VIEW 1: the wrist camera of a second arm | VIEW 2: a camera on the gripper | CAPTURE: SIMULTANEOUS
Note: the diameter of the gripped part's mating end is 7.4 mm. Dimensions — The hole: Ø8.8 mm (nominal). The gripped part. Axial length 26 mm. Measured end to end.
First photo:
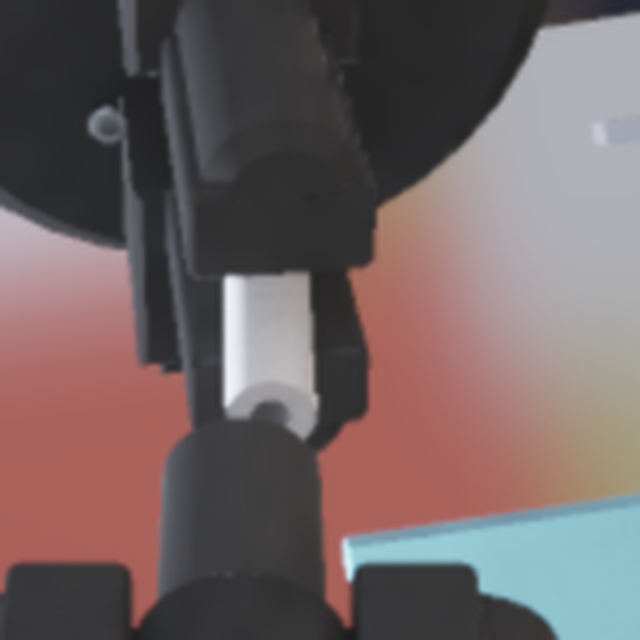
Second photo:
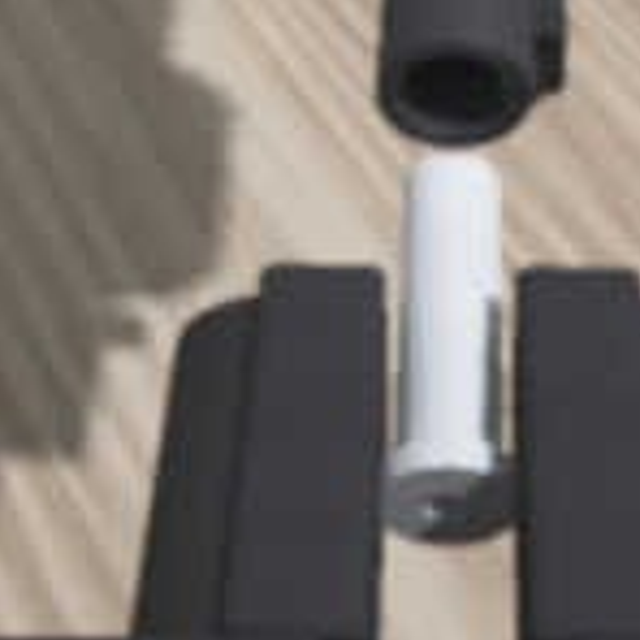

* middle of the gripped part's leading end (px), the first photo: [270, 416]
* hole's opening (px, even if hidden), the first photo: [241, 476]
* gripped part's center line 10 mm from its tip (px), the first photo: [269, 338]
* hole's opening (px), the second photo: [453, 97]
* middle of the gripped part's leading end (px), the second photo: [450, 186]
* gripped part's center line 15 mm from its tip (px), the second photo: [449, 357]
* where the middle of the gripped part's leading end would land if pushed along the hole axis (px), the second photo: [453, 117]
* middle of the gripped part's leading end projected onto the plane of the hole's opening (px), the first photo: [272, 476]
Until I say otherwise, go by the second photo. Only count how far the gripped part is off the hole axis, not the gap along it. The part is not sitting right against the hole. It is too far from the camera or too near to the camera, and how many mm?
Too far from the camera, by 2.4 mm.
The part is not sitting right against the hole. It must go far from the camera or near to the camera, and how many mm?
Near to the camera, by 2.4 mm.
